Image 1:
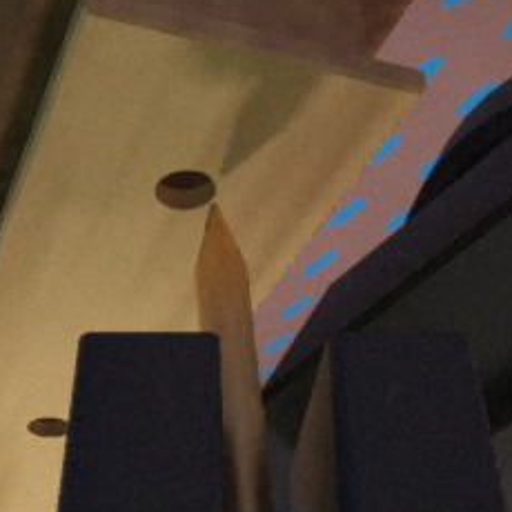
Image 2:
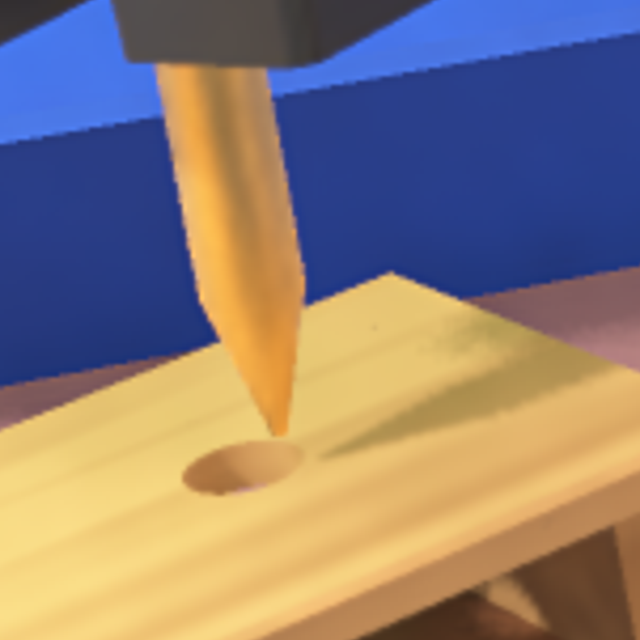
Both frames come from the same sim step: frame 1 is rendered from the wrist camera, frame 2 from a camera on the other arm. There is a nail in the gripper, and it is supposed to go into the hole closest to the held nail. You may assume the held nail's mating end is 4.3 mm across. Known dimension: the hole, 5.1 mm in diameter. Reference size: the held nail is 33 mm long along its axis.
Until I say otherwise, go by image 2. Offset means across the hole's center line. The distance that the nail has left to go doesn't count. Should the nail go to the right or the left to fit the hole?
It should go to the left.
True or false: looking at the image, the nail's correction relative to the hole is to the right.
False
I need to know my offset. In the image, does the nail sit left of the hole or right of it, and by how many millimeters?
Right of it, 1.8 mm
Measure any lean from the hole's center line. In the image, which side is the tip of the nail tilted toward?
Left
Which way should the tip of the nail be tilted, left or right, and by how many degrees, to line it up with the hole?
Right, 1.7 degrees
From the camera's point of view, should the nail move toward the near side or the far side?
Toward the far side.
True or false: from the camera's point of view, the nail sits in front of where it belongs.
True
